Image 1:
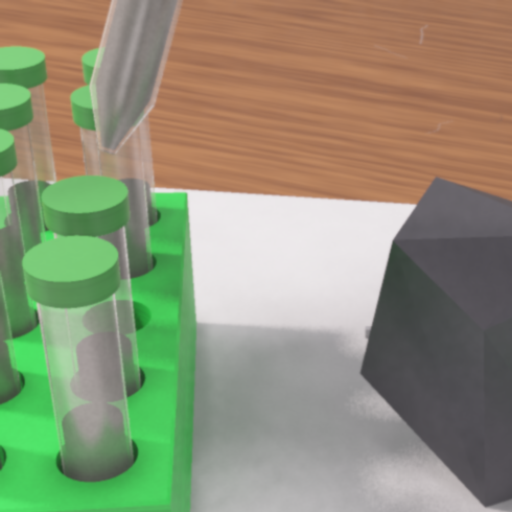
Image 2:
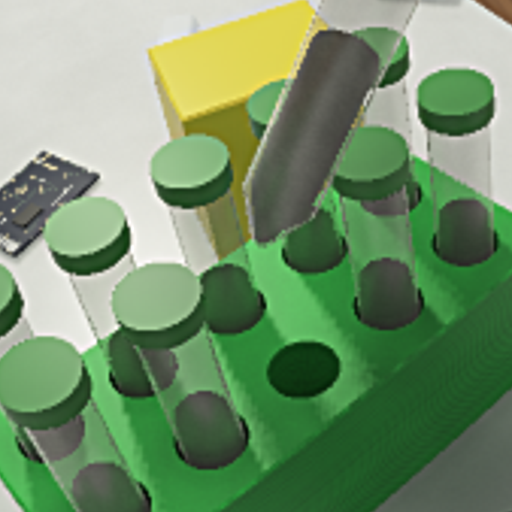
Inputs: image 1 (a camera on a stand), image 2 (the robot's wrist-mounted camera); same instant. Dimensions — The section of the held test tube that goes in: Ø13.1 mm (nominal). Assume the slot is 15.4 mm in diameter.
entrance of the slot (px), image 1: (117, 317)
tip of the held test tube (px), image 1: (107, 151)
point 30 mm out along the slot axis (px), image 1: (103, 199)
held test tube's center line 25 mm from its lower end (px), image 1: (139, 32)
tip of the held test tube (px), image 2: (260, 241)
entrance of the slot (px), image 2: (303, 369)
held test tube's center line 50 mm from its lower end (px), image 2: (361, 18)
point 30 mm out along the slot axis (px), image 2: (279, 272)
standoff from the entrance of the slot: 42.6 mm
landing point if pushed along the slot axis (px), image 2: (298, 384)
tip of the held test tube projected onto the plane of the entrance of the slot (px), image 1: (126, 325)
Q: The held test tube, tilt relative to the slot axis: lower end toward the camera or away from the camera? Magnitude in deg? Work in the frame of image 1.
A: toward, 18°
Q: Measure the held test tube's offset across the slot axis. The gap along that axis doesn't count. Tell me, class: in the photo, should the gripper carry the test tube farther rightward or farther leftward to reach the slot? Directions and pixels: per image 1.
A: It should carry it farther leftward.
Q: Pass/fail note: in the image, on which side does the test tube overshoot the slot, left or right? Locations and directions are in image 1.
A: Right
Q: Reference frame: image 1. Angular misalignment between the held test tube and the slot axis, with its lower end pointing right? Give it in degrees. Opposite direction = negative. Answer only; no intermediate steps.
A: -21
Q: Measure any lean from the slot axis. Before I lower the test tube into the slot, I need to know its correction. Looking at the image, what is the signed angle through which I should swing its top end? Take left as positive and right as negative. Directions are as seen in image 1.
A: 21°
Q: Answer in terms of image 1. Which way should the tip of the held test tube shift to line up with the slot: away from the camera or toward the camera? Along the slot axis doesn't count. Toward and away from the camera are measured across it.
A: away
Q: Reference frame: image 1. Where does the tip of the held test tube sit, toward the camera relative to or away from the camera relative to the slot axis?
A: toward
